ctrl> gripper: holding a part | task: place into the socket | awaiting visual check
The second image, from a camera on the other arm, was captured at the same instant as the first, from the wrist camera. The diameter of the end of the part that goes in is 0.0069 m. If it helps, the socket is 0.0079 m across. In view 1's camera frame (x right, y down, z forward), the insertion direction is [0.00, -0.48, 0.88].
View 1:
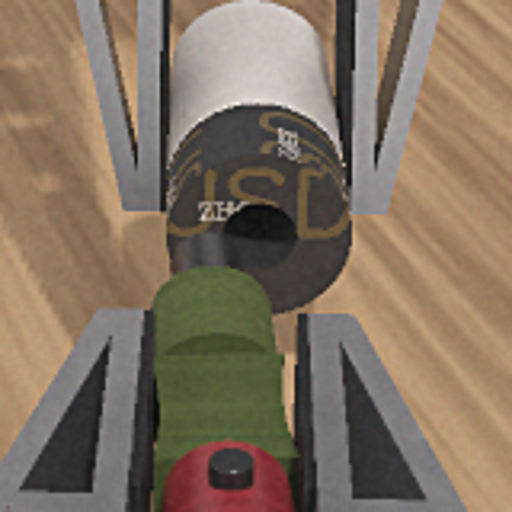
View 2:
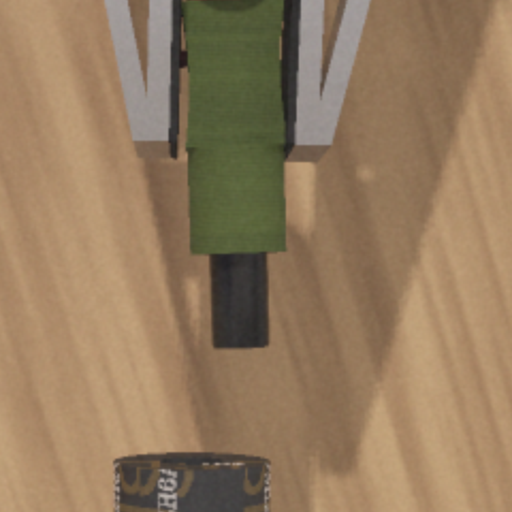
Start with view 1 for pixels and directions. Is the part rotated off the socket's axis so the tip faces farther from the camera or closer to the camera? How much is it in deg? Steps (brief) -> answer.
If it were straight, the part would be seen about 30° from end-on
It's seen about 29° from end-on
Its back end leans 30 - 29 = 1° closer to the camera, so its tip points farther from the camera
Answer: 1° farther
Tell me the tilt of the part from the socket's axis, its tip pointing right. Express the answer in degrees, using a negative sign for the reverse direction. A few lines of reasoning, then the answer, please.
Tip at (205, 262)
30 mm back along its center line: (220, 431)
If it were straight, that would be at (207, 439)
The difference has a component of 13.2 px right
At about 11.86 px/mm, that's 13.2 / 11.86 = 1.1 mm
Its back end leans asin(1.1 / 30) = 2° that way, so its tip points left
Answer: -2
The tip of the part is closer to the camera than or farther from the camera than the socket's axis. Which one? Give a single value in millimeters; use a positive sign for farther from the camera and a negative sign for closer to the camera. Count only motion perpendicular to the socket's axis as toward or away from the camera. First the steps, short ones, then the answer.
View 1: tip at (205, 262), socket at (259, 236)
View 2: tip at (240, 347), socket at (191, 460)
Let g be the gap along the axis, d the offset away from view 1's camera, and s the offset to the right in view 1
s ≈ -5.5 mm
In view 1 it looks 2.2 mm out along the axis: 0.49 g + 0.87 d + 0.02 s = 2.2
In view 2 it looks 13.6 mm out along the axis: 0.99 g + 0.11 d - 0.01 s = 13.6
Solving: g = 14.3 mm, d = -5.4 mm
Answer: -5.4
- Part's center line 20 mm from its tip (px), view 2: (236, 175)
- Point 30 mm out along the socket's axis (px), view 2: (192, 214)
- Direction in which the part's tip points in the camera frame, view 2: [0.04, 0.99, 0.16]
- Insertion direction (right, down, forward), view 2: [0.00, 0.99, 0.14]
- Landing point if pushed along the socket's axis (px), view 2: (240, 465)
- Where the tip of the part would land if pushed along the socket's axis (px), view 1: (204, 193)
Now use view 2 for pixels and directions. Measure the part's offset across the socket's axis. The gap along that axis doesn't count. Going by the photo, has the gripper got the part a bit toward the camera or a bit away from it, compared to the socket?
A bit toward the camera, 4.9 mm.
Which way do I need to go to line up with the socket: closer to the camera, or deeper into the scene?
Deeper into the scene.
